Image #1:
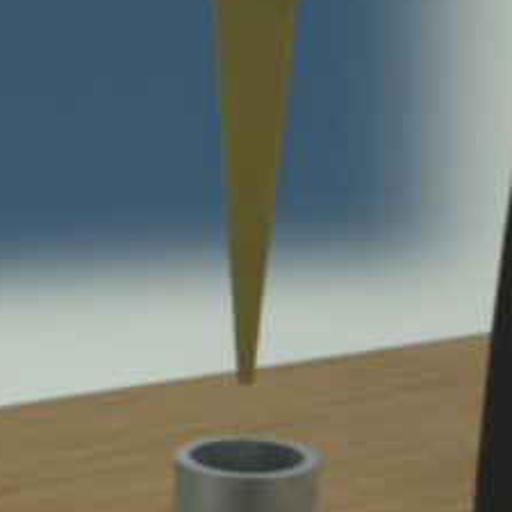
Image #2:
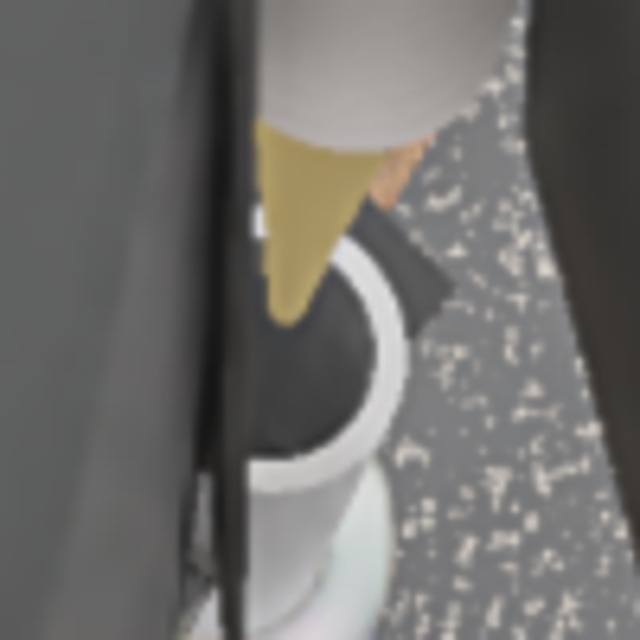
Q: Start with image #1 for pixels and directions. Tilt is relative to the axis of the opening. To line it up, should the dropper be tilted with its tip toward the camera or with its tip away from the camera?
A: Tilt it 3° with its tip toward the camera.

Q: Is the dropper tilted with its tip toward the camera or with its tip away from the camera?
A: It's tilted 3° with its tip away from the camera.

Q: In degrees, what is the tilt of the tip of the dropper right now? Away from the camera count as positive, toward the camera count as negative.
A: +3°
